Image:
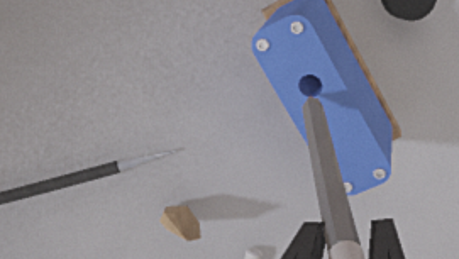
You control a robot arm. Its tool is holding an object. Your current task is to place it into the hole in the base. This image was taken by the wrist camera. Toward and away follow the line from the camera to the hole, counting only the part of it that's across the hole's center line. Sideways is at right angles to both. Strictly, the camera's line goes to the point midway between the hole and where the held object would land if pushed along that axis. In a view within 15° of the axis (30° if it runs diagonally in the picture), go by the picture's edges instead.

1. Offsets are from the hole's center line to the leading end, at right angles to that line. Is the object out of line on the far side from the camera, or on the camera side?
On the far side from the camera, 2.7 mm.
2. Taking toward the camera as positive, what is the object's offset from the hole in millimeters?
-2.7 mm
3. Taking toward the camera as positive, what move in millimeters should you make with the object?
2.7 mm
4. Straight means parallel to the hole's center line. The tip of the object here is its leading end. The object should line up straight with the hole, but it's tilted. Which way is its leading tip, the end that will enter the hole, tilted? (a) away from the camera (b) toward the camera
a
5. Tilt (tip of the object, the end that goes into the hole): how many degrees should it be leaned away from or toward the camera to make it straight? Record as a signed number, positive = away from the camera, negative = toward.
-5°
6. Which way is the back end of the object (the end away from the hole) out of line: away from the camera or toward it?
Toward it
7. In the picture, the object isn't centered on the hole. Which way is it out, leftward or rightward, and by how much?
Rightward, 1.7 mm
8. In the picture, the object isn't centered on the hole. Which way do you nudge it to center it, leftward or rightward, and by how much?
Leftward, 1.7 mm
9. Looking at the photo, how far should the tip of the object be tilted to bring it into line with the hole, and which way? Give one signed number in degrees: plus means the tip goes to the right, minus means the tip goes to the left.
12°
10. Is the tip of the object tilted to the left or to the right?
The tip is tilted to the left.
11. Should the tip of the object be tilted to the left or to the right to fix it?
The tip should be tilted to the right.
